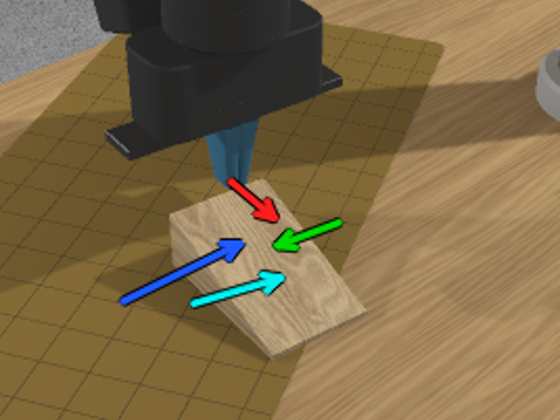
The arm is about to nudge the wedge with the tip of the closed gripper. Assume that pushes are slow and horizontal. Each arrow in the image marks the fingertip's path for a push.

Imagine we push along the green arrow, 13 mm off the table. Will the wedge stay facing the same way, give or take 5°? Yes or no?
Yes
